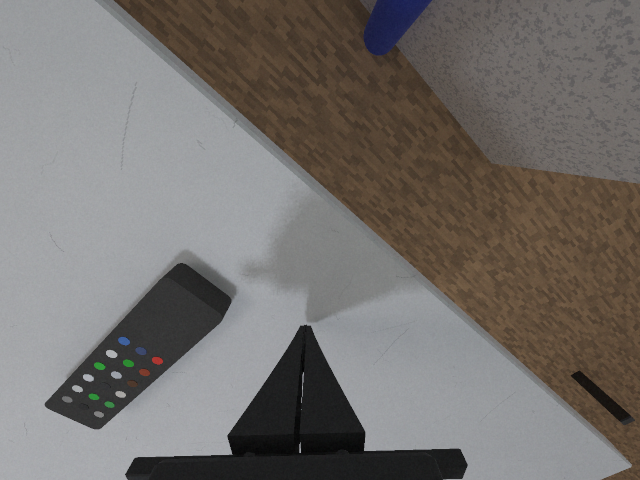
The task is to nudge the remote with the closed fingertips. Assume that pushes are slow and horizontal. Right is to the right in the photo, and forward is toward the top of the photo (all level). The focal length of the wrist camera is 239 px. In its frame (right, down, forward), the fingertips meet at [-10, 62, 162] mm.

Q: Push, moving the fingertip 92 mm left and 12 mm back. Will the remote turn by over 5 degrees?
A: Yes.

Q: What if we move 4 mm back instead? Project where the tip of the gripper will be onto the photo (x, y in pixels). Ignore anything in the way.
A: [306, 334]

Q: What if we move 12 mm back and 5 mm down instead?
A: [306, 338]

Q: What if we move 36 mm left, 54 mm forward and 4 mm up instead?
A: [240, 263]
